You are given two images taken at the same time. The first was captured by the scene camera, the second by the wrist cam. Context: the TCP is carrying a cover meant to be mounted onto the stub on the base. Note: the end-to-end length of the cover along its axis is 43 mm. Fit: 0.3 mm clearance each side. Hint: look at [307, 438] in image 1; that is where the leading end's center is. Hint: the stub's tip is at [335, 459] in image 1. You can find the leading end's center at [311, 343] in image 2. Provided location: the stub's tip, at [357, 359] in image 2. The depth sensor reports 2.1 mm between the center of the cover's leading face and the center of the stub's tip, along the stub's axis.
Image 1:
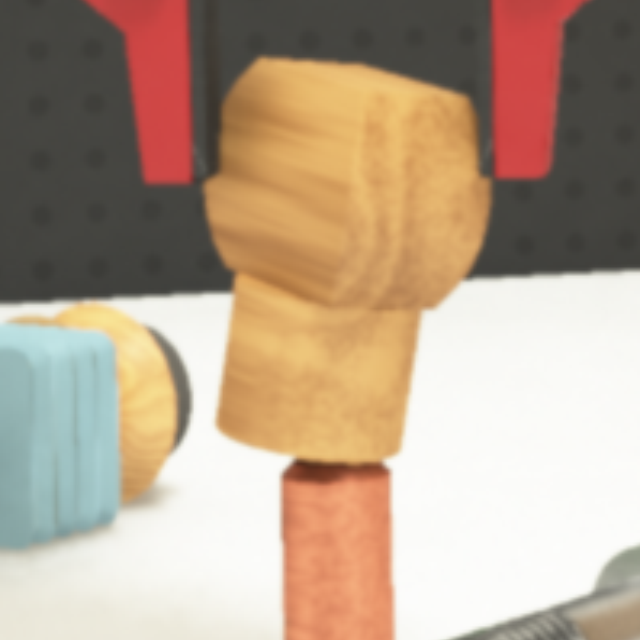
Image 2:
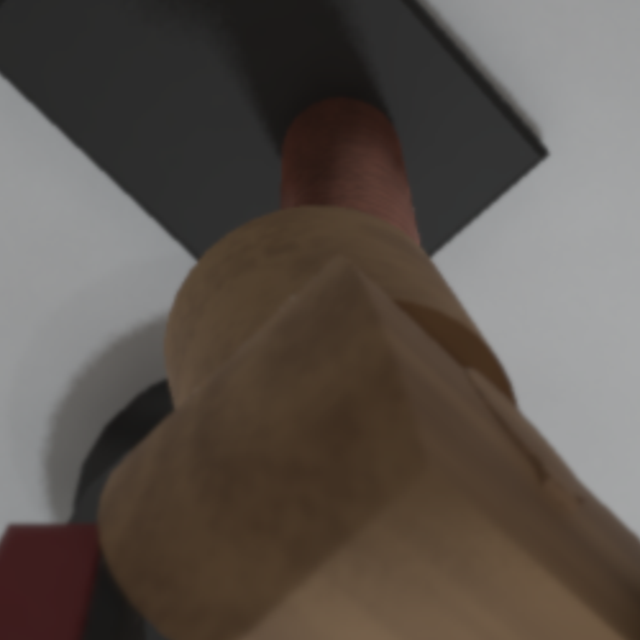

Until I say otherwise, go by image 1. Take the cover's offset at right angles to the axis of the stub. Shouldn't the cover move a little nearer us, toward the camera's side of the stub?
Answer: Yes
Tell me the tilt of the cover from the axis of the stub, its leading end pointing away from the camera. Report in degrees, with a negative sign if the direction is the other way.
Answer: 2
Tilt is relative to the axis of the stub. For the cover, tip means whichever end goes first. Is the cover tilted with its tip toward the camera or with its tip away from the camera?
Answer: It's tilted 2° with its tip away from the camera.
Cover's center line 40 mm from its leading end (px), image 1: [358, 101]
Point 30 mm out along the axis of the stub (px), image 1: [329, 201]
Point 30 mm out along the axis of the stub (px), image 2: [371, 561]
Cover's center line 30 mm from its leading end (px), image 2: [401, 549]
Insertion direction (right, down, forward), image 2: [-0.09, -0.46, 0.88]
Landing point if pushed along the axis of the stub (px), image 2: [311, 332]
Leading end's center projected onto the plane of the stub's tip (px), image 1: [308, 456]
